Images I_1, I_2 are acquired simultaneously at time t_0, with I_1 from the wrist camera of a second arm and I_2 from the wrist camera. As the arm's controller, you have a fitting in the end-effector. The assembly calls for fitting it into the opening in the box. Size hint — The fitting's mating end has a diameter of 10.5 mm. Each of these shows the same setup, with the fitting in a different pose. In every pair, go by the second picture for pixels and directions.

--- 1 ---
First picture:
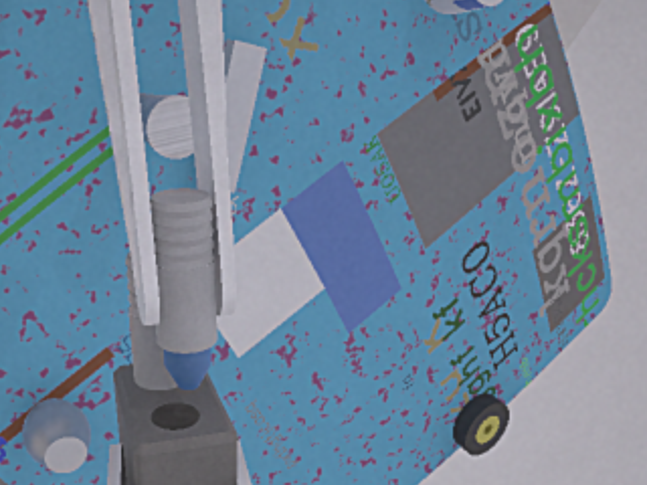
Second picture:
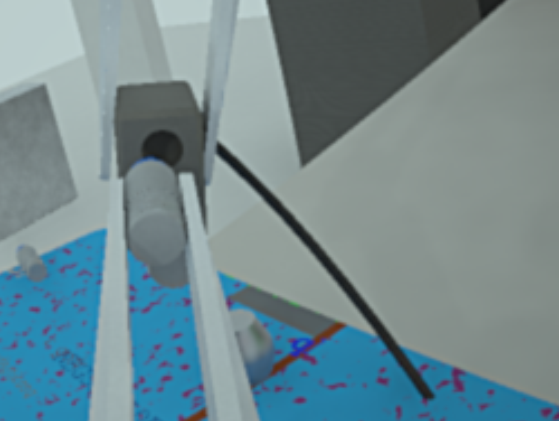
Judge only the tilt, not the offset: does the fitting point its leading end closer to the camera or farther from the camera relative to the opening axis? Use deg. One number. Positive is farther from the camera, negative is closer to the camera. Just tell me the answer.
0
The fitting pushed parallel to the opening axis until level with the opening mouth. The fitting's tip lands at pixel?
(148, 163)
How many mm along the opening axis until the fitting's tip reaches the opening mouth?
5.6 mm

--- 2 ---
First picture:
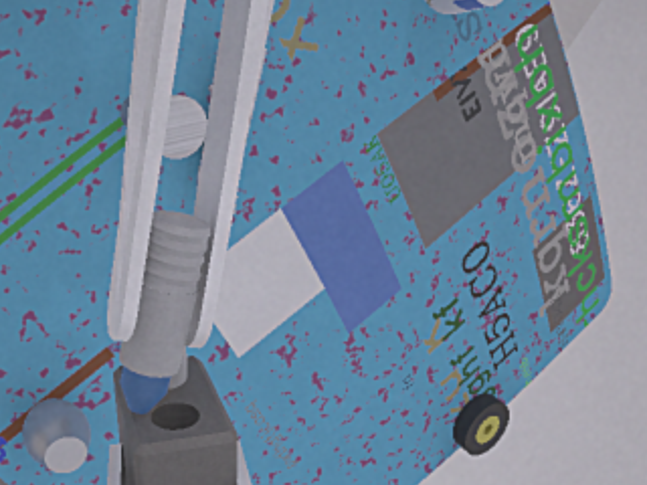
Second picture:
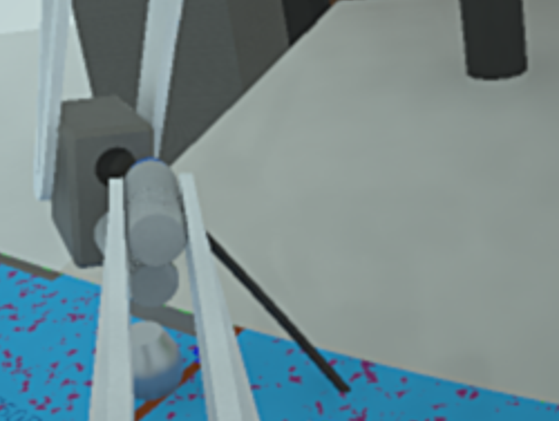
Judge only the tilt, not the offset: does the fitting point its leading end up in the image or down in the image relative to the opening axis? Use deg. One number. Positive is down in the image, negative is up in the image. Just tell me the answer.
-1
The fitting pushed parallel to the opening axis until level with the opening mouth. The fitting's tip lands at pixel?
(145, 166)
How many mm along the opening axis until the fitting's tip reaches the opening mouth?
3.0 mm

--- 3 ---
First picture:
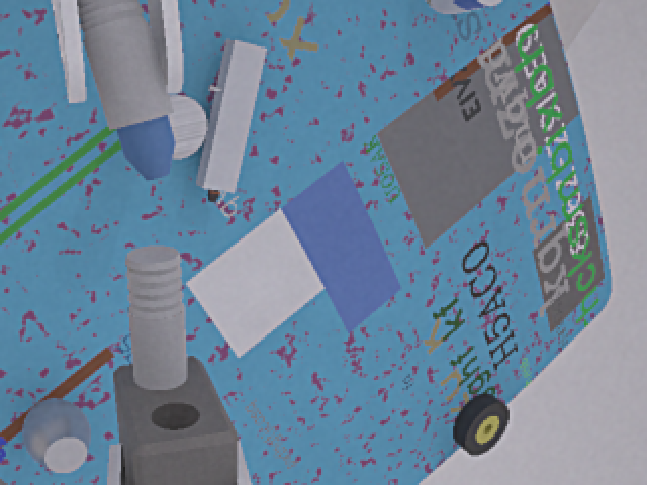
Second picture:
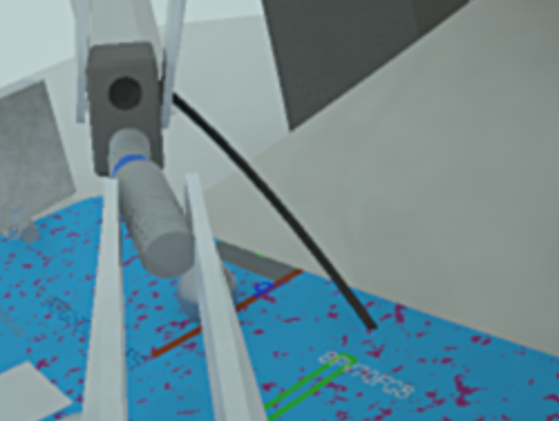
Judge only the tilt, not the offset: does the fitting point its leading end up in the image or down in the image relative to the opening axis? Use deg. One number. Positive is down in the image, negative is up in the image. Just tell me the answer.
-8
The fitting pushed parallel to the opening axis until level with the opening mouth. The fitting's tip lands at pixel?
(126, 109)
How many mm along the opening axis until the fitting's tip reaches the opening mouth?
53.3 mm
